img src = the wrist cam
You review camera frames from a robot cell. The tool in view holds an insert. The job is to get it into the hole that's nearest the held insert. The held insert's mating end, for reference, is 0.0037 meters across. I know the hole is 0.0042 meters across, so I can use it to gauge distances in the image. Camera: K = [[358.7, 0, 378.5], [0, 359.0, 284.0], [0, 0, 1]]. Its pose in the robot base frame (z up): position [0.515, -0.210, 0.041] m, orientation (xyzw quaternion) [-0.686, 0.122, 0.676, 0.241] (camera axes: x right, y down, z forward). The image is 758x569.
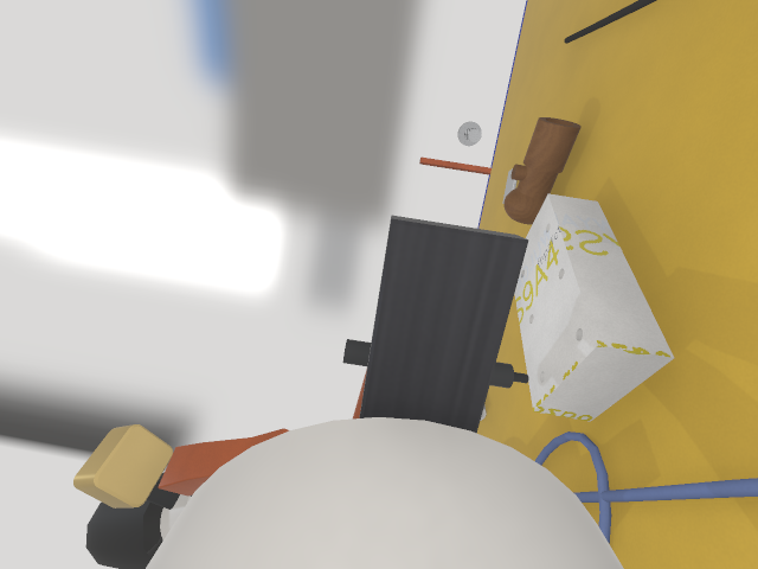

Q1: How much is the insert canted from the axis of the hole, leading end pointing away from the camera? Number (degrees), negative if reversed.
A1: +2

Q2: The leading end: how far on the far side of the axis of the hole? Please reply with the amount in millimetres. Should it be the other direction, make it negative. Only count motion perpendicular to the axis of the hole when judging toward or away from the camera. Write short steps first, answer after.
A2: Leading end at (526, 378), hole at (542, 376)
Gap along the axis ≈ 4.4 mm
Pushed straight in, it lands at (537, 380)
Its miss has a component of 4.6 px away from the camera
Scale that way ≈ 1.12 px/mm
Offset = 4.6 / 1.12 = 4.1 mm
Final answer: +4.1

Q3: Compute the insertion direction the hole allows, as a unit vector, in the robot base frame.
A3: [0.00, 0.00, -1.00]

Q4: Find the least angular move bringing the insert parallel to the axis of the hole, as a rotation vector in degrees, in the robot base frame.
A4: [-2, -2, 0]

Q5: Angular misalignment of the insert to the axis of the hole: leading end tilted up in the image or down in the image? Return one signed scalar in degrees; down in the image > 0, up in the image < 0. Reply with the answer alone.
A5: -1

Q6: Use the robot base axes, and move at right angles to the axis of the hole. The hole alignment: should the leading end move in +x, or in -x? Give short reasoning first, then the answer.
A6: Move down in the image ≈ -1.7 mm, along [-0.33, -0.94, 0.00]
Move away from the camera ≈ -4.1 mm, along [-0.94, 0.33, 0.00]
x: -1.7 × -0.33 + -4.1 × -0.94 = 4.4 mm
Final answer: +x

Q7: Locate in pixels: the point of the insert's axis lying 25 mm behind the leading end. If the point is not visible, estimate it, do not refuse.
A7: (466, 369)

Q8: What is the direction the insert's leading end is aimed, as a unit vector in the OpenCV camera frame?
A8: [0.99, 0.15, 0.01]

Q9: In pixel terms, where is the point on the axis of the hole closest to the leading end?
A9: (531, 375)
